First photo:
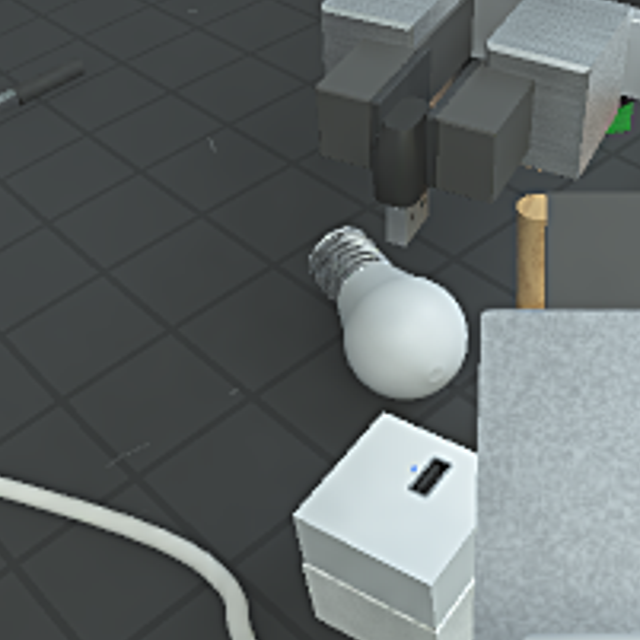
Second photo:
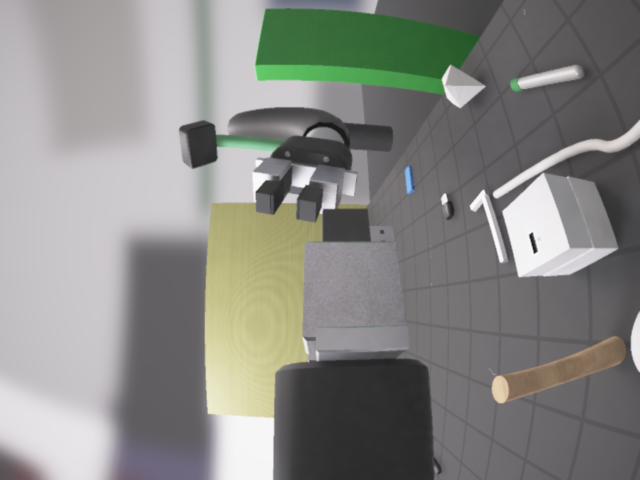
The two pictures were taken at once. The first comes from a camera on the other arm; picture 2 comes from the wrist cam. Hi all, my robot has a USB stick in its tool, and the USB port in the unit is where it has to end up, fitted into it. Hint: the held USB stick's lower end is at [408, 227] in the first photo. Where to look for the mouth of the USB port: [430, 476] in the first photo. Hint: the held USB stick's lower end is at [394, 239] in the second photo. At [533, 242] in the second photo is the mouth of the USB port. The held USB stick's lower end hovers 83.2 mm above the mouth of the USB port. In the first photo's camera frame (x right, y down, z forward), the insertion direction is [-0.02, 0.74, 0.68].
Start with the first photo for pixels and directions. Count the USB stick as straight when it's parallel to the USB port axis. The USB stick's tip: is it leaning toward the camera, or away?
away
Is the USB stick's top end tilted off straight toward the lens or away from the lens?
Toward the lens, 3 degrees.
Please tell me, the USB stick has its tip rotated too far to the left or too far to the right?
Too far to the left.
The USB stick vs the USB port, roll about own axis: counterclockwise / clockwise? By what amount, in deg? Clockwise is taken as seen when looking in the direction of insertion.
counterclockwise, 8 degrees
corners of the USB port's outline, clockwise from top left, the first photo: [435, 458], [450, 465], [425, 495], [410, 488]
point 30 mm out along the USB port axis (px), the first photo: [424, 399]
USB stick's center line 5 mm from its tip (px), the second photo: [383, 239]
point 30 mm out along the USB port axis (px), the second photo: [492, 242]
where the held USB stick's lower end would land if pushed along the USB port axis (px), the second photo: [534, 241]
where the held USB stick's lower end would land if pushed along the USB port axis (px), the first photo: [427, 476]
